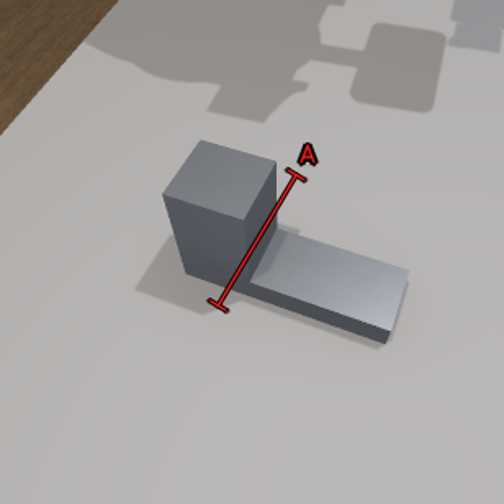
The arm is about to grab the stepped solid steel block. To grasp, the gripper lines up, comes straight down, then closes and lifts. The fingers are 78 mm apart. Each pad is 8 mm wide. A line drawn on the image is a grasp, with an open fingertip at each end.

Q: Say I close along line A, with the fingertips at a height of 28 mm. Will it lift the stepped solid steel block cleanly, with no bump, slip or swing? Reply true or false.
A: true
